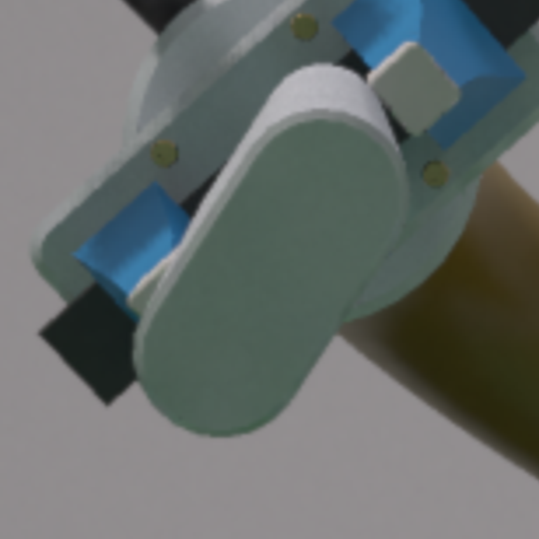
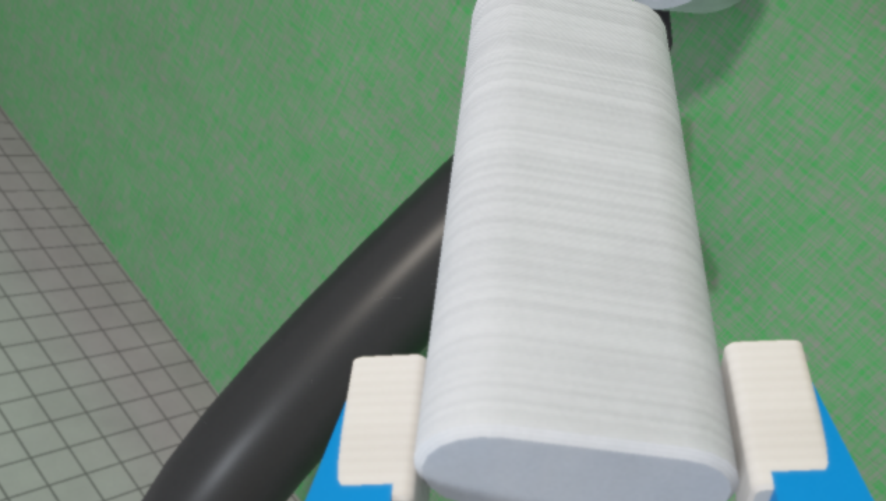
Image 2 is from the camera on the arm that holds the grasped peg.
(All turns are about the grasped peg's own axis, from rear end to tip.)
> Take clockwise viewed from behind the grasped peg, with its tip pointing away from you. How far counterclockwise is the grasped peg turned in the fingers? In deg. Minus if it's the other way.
-15
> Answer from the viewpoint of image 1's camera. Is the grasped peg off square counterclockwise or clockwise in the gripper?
Counterclockwise
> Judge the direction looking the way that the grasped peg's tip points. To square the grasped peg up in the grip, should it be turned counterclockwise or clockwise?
Counterclockwise
